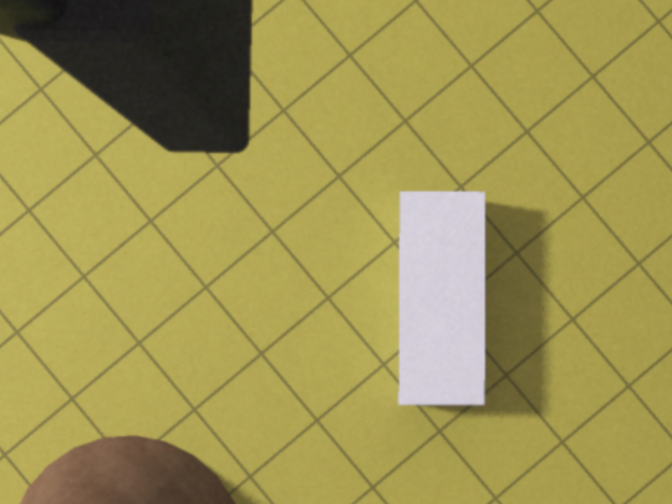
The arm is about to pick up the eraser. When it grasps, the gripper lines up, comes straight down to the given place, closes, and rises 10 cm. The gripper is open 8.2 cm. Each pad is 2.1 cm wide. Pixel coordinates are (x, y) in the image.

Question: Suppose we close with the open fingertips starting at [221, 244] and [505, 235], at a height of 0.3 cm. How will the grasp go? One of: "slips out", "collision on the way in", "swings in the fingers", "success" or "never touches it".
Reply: success
